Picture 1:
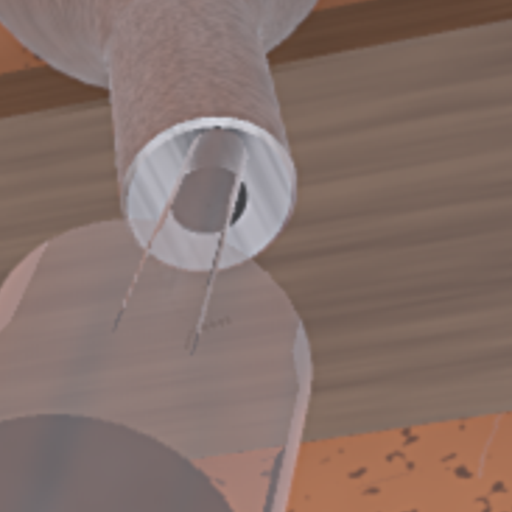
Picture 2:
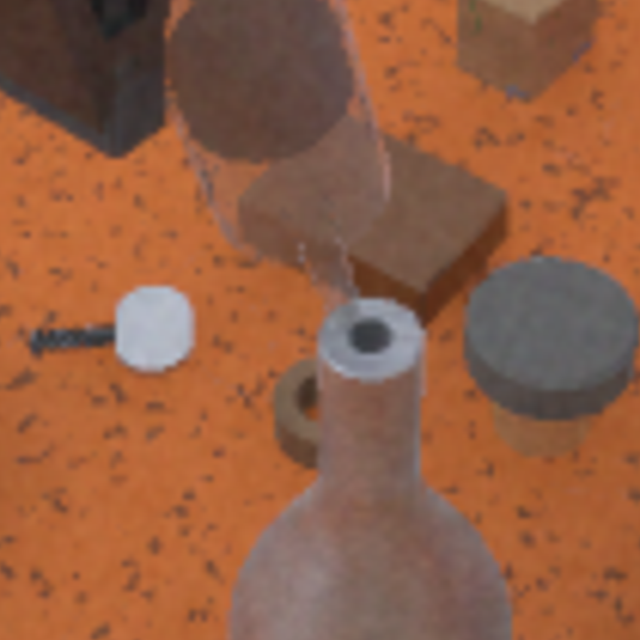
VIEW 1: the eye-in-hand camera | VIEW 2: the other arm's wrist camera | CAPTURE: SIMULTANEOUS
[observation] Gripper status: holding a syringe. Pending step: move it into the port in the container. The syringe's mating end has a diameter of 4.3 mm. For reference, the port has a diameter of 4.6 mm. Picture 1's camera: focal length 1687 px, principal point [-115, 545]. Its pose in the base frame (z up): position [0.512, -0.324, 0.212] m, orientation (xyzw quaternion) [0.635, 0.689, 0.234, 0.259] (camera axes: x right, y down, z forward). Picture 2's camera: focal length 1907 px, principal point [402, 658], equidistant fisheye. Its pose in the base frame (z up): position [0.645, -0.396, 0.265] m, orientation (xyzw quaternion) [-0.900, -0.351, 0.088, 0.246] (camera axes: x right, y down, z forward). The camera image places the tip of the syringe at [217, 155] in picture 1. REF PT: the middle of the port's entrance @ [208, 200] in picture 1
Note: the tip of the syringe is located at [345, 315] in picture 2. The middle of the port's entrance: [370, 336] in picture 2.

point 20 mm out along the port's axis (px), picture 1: [241, 392]
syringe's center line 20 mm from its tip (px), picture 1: [155, 333]
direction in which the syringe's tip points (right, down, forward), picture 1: [0.30, -0.62, 0.73]
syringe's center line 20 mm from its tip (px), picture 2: [307, 207]
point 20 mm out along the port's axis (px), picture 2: [370, 195]
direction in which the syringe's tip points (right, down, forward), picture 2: [0.14, 0.33, 0.93]
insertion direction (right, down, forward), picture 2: [-0.01, 0.50, 0.86]
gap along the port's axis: 0.6 mm
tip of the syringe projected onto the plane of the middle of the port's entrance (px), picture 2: [345, 319]
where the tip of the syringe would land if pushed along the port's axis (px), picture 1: [217, 151]

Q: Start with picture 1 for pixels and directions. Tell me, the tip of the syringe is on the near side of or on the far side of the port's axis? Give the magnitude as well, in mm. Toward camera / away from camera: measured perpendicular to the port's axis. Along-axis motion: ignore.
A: 3.2 mm to the near side

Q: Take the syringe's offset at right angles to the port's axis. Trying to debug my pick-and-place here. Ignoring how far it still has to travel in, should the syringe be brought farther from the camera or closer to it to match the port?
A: Farther

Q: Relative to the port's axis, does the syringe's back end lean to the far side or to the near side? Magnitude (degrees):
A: 4° to the near side

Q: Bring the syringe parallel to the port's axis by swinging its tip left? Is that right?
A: yes
